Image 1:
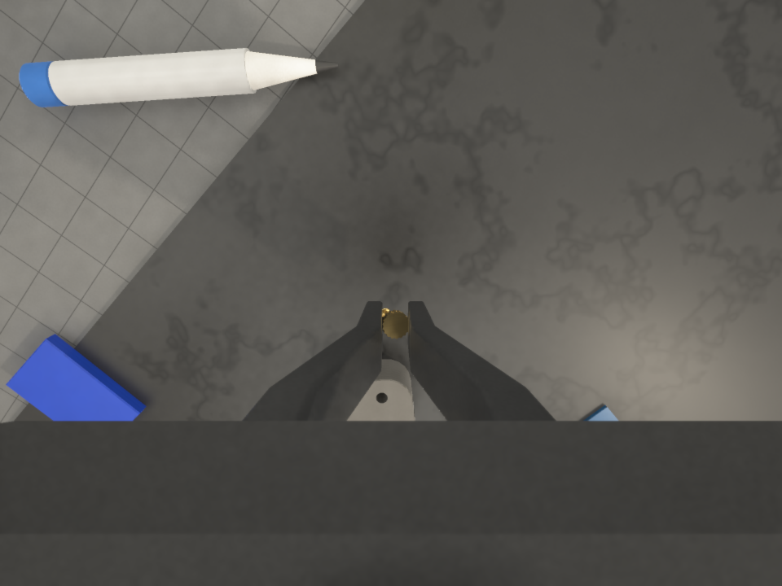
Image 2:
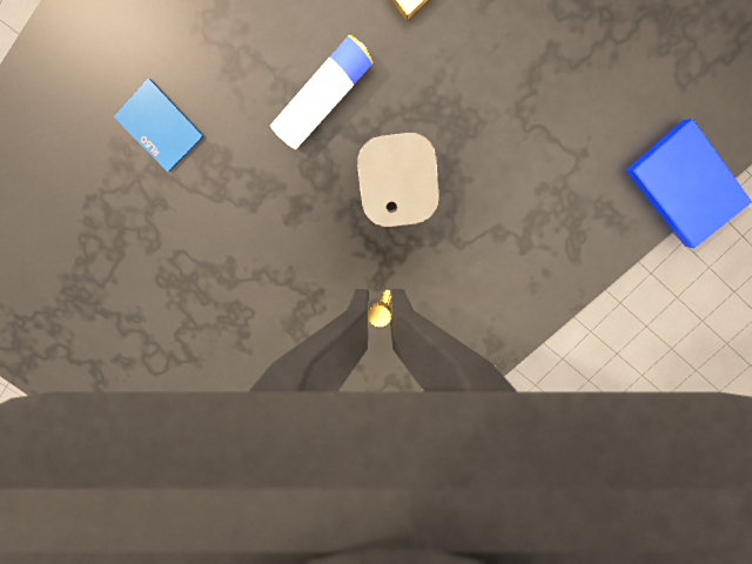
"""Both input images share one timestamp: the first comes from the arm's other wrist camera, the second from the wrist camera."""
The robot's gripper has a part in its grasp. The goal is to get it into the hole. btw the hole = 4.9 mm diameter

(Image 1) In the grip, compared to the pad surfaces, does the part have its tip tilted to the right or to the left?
Left
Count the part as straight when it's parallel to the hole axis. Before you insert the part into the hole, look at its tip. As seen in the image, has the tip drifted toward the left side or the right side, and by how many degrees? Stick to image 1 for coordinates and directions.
The left side, 10.2 degrees
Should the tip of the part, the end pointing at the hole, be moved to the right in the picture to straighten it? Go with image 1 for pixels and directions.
Yes
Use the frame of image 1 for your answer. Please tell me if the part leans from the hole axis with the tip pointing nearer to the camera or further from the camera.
Further
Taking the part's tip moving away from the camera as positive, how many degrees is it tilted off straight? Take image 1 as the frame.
7.3°
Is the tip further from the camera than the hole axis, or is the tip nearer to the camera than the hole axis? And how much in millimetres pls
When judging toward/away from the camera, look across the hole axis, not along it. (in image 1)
38.3 mm nearer
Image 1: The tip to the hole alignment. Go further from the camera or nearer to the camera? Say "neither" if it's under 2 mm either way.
Further
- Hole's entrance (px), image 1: (381, 398)
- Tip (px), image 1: (385, 313)
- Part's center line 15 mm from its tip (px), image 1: (392, 321)
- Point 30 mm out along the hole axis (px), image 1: (380, 439)
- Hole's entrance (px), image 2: (391, 207)
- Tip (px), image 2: (387, 294)
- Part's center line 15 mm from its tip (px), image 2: (381, 308)
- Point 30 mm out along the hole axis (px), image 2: (394, 214)
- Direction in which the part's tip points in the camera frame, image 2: [0.18, -0.38, 0.91]
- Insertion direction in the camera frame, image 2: [0.00, -0.27, 0.96]
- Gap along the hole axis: 3.3 mm
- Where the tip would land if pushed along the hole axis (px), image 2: (387, 292)
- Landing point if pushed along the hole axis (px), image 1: (385, 310)
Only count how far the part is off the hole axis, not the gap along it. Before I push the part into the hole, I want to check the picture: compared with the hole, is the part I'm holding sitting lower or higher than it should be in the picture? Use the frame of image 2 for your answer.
lower
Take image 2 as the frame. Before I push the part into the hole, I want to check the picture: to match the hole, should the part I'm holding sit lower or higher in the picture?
higher
